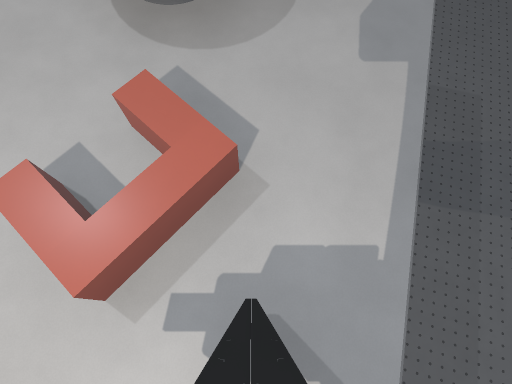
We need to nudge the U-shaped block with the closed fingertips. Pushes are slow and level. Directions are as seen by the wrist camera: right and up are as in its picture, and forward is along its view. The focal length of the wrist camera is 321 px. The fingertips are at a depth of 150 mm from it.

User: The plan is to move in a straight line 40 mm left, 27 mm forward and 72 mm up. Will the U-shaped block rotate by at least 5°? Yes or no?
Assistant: Yes
